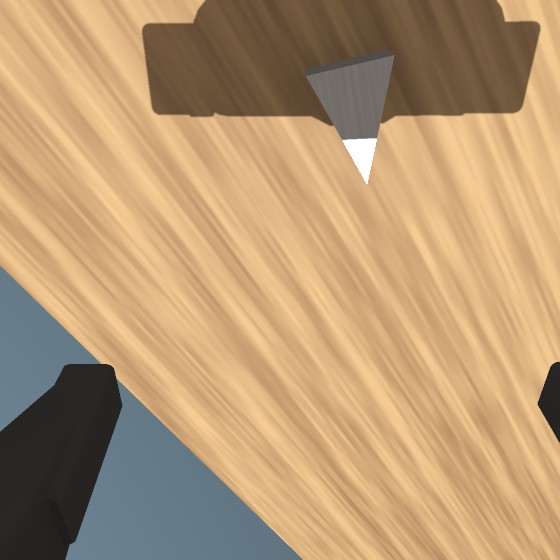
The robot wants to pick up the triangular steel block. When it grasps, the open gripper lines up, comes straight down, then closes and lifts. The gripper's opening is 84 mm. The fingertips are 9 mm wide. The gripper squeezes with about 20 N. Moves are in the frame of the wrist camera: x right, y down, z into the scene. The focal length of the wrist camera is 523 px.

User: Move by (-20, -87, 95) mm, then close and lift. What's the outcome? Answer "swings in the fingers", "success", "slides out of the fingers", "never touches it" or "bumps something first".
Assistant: bumps something first
